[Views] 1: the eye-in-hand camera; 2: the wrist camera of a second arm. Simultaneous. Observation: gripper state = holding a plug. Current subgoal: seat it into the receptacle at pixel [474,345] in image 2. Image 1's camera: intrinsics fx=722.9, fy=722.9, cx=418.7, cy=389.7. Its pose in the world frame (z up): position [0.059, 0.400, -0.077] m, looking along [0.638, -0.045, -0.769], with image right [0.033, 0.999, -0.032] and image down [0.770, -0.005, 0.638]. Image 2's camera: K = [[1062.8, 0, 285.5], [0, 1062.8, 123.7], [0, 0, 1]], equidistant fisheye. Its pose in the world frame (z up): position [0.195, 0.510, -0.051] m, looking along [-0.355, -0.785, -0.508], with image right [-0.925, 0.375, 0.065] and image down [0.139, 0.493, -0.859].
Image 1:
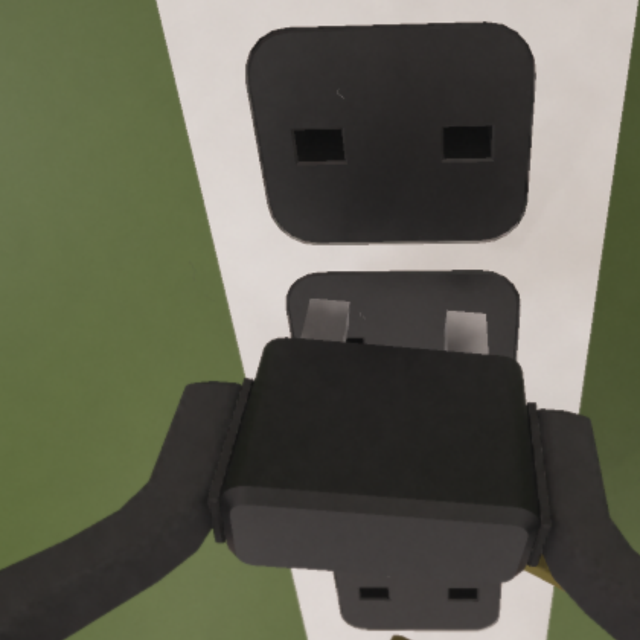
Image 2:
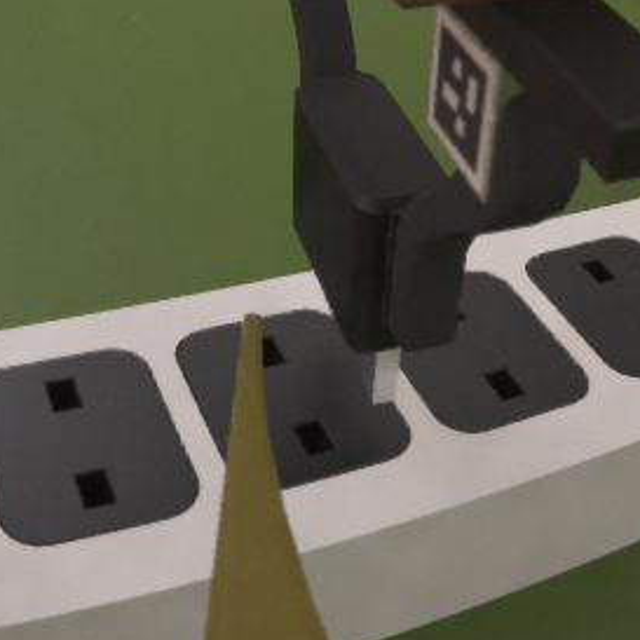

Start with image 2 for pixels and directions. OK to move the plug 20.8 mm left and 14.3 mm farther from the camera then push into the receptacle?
No. That move goes the wrong way. Tilt the plug's rear end 3.1° right and 2.2° farther from the camera, pivoting on its tip. Twist it 7.0° counterclockwise, as seen from its rear end. Move the plug 20.8 mm right and 14.3 mm farther from the camera. Then guide it straight in.

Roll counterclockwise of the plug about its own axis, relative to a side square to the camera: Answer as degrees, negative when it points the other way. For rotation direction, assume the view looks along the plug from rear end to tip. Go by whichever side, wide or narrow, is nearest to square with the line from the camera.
20.6

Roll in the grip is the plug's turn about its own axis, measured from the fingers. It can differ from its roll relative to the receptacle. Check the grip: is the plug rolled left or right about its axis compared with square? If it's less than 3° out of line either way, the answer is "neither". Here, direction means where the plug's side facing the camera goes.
neither
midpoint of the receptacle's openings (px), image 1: (393, 145)
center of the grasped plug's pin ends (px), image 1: (397, 314)
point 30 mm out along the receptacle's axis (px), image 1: (377, 242)
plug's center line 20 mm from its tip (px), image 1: (390, 399)
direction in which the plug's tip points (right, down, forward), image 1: [0.03, -0.69, 0.73]
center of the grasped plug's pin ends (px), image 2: (357, 347)
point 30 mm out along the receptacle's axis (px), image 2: (504, 215)
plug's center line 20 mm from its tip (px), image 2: (362, 259)
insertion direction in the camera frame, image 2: [-0.07, 0.86, 0.51]
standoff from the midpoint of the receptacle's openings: 6.9 mm
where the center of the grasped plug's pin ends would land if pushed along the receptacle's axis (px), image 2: (353, 375)
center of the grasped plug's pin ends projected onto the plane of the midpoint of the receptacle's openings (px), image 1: (400, 291)

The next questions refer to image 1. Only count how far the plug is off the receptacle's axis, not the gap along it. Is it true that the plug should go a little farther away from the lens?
No
